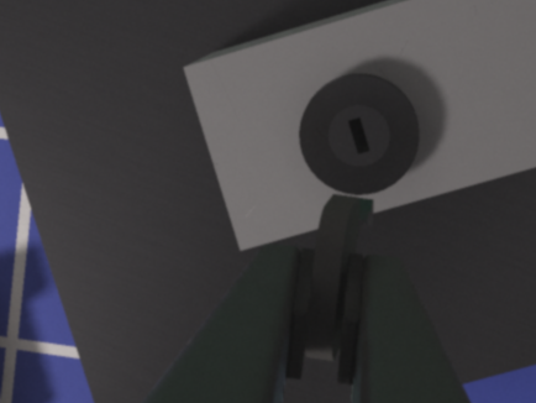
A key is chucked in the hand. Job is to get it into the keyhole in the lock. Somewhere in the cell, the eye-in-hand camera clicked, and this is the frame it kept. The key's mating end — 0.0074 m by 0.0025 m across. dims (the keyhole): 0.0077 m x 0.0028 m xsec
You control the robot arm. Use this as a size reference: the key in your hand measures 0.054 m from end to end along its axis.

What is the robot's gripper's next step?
Tilt the key's back end 4 deg to the right and 2 deg toward the bottom of the picture, pivoting on its tip. Roll it 23 deg anticlockwise, as seen from its back end. Move the key 2.9 mm to the left and 5.8 mm toward the top of the picture. Then slide it straight in.
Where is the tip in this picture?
(365, 215)
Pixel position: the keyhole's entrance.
(359, 135)
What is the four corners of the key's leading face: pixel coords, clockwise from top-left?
(359, 208), (373, 210), (372, 223), (358, 221)
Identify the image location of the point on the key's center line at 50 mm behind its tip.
(327, 285)
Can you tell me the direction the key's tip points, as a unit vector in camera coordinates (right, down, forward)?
[0.13, -0.06, 0.99]
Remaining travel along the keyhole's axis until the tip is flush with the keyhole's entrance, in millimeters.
Hard to tell when looking along the axis: probably 45 to 71 mm. A side view would settle it.
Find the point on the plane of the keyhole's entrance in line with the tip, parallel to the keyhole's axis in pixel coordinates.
(372, 162)
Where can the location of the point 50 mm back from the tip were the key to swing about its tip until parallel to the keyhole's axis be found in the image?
(356, 300)
